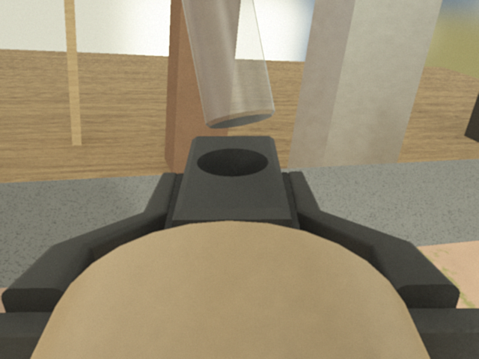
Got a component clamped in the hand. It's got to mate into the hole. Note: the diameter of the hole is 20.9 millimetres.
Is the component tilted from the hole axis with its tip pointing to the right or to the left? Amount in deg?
right, 10 deg
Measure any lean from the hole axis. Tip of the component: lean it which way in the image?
Left
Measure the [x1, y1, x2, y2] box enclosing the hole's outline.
[196, 148, 268, 176]
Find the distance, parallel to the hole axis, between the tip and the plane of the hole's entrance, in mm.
12.0 mm
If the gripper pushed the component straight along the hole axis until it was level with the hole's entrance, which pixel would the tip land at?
(241, 160)
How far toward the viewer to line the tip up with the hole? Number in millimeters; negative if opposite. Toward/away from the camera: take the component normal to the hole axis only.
0.5
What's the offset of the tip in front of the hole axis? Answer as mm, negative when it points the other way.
-0.5
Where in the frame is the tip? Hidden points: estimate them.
(240, 121)
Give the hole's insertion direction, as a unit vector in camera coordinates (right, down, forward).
[0.01, 0.90, 0.43]
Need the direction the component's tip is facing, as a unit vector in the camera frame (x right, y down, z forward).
[0.19, 0.98, -0.01]
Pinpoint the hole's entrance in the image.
(232, 161)
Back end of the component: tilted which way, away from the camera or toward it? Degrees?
Away from the camera, 26°
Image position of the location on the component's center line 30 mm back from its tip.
(221, 17)
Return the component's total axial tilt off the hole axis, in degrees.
28 deg
